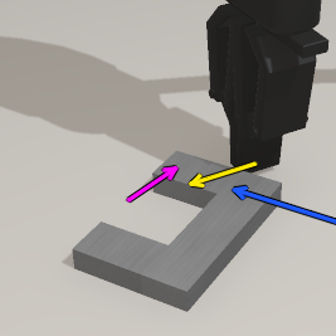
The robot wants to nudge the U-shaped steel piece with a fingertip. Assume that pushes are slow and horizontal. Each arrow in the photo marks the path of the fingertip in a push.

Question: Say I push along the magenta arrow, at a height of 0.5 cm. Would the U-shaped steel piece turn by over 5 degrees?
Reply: Yes

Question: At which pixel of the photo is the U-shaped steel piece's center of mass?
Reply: [190, 227]

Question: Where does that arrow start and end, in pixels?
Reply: From [129, 199] to [175, 168]
